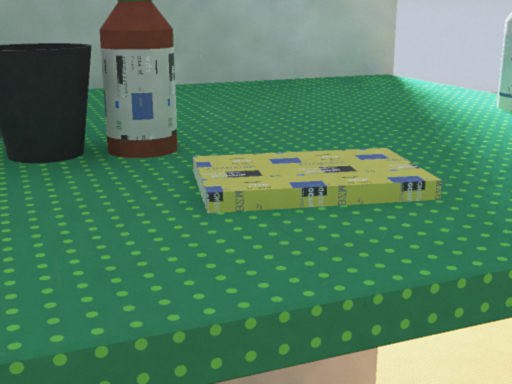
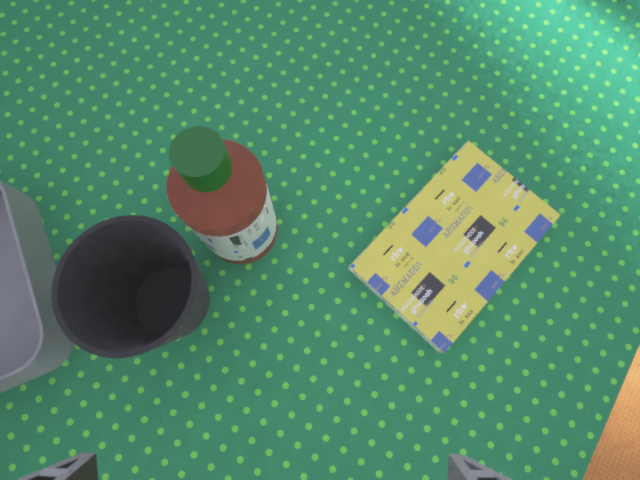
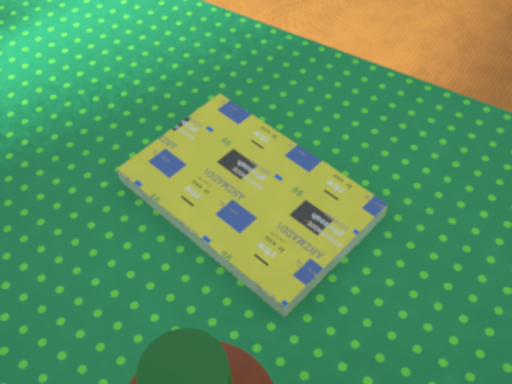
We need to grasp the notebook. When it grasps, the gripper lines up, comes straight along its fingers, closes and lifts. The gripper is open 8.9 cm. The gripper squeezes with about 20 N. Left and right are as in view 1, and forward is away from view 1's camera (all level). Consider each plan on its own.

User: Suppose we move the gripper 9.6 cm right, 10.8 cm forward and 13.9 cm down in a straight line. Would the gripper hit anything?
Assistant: Yes.

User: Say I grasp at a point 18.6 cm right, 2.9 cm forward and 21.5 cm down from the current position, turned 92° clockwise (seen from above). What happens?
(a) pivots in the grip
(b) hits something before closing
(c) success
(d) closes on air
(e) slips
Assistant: b

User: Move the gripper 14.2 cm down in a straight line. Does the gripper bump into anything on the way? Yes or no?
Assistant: No
